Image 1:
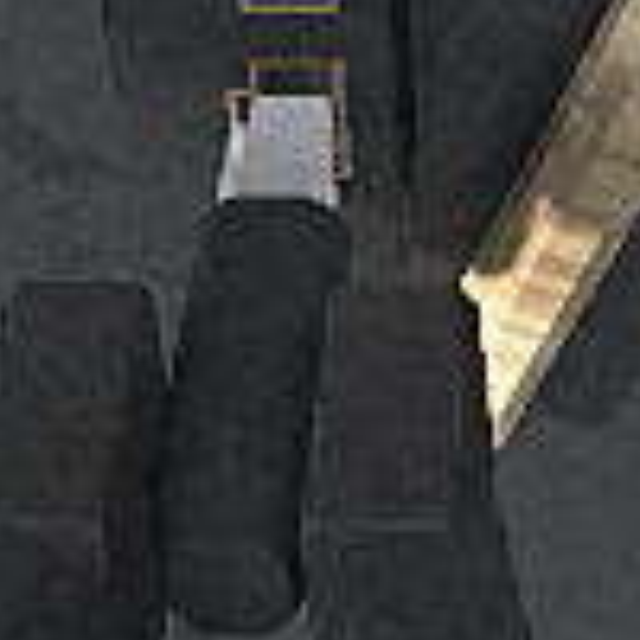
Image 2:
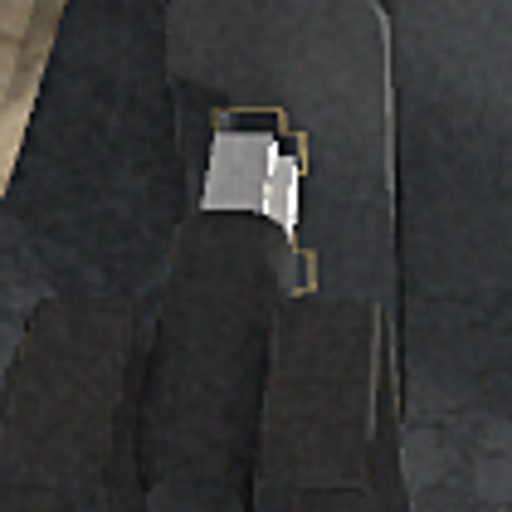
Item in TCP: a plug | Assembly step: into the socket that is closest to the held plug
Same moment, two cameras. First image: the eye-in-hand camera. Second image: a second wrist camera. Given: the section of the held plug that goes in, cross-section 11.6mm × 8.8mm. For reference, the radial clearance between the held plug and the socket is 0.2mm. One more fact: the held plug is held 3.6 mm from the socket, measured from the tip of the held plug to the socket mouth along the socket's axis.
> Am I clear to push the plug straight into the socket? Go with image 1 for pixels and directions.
Yes. It's lined up and straight, so push it straight in.
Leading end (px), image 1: (297, 146)
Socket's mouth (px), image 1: (300, 120)
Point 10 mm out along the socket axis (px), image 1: (289, 192)
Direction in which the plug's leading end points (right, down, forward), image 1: [0.02, -0.65, 0.76]
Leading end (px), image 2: (248, 172)
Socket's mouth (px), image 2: (251, 152)
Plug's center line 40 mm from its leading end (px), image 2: (209, 433)
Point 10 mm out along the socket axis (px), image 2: (243, 208)
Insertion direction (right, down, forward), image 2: [0.02, -0.66, 0.75]
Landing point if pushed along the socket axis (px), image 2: (251, 152)
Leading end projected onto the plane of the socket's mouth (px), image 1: (300, 120)
